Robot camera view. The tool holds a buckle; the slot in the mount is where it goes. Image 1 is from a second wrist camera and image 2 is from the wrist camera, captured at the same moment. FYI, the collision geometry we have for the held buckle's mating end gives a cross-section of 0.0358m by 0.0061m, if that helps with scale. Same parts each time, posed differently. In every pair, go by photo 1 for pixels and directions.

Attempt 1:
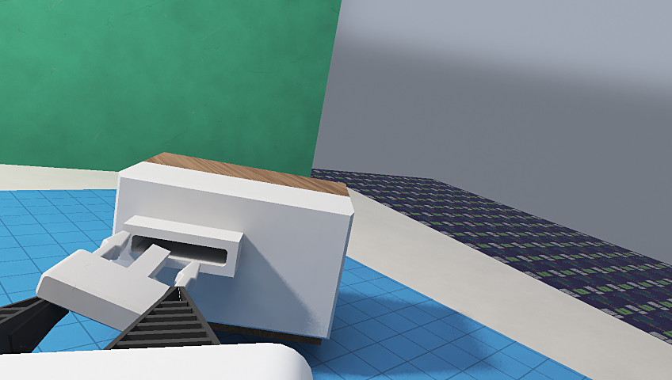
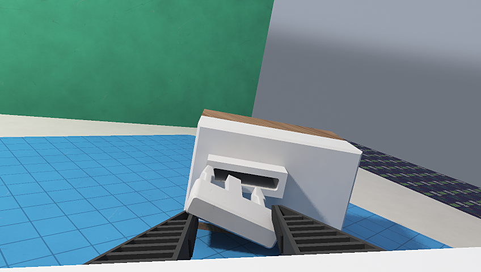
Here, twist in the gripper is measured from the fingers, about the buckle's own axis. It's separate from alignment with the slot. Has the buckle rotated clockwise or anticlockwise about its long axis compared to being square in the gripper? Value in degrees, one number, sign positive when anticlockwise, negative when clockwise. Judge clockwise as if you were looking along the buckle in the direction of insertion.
-27.7
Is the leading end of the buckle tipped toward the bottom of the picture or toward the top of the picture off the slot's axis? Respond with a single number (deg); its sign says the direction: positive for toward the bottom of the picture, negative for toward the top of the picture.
0.0
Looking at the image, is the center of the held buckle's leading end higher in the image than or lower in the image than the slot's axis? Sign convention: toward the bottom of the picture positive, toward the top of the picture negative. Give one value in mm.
+0.6
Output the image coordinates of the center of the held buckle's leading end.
(159, 254)

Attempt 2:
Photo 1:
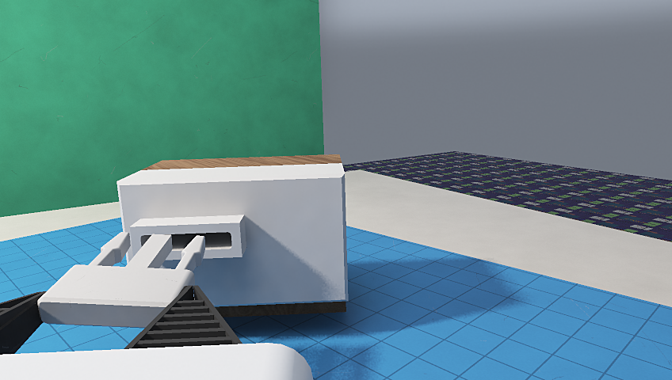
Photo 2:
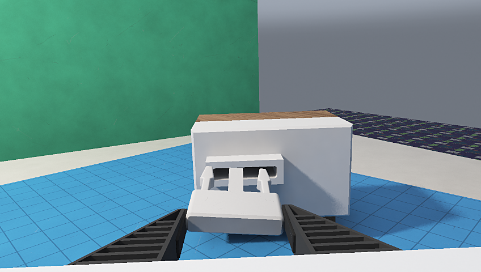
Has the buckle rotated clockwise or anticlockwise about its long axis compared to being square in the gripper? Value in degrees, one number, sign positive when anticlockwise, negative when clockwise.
-4.7
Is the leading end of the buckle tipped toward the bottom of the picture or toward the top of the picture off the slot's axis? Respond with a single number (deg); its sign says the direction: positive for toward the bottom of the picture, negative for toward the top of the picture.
-7.6
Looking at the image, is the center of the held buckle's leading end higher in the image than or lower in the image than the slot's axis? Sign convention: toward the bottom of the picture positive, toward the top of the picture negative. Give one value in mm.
-4.3
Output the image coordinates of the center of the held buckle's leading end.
(163, 241)

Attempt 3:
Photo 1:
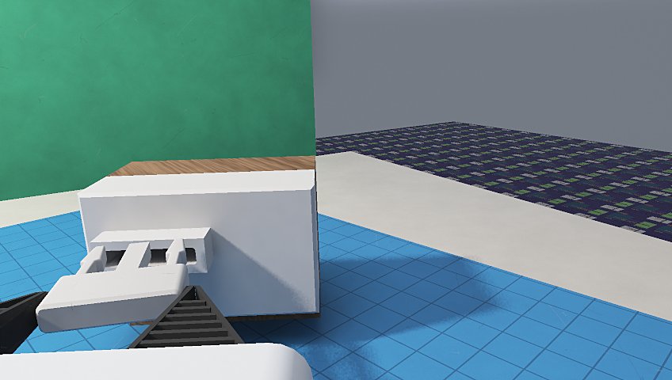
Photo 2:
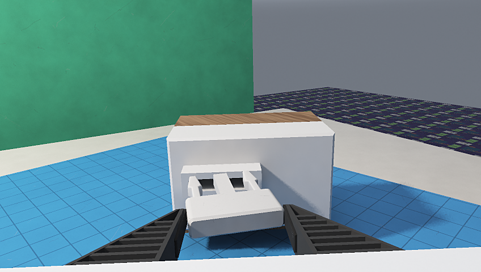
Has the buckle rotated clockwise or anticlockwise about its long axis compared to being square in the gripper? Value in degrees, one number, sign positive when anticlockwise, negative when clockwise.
0.0
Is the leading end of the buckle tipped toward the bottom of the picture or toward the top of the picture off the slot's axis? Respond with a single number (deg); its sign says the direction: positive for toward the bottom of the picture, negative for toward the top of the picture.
+0.7
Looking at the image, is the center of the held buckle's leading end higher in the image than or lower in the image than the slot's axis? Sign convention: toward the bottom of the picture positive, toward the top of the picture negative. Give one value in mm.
-5.6
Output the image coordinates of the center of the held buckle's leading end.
(140, 249)
